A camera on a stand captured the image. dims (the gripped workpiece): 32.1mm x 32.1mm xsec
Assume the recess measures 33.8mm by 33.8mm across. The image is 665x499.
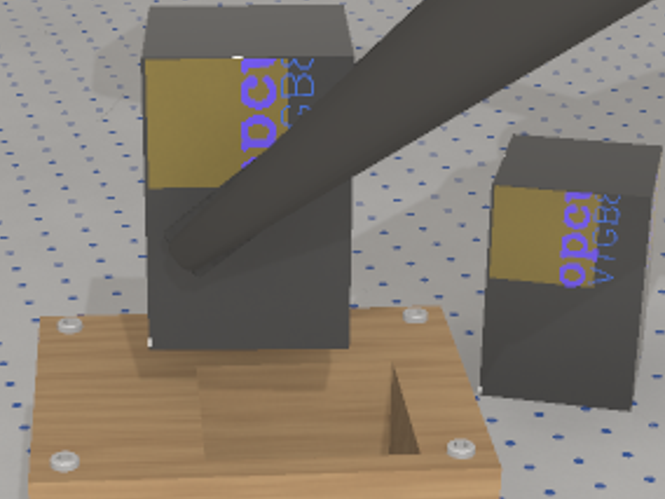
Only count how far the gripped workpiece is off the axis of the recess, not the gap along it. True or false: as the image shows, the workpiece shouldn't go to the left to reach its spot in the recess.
True

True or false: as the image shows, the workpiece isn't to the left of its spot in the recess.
False

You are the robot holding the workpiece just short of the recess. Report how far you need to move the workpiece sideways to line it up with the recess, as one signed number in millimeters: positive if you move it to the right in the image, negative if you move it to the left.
+9.2 mm

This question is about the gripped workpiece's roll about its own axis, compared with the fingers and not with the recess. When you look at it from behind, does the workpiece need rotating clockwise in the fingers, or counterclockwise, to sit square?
clockwise

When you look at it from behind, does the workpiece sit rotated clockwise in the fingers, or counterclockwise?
counterclockwise

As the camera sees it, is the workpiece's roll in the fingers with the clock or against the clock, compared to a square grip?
against the clock

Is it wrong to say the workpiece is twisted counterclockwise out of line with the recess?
Yes

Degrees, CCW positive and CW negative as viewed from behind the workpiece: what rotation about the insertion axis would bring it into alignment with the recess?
3°

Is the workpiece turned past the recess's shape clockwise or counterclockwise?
clockwise

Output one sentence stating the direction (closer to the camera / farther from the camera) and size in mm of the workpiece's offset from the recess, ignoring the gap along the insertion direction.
The workpiece is 14.2 mm farther from the camera.
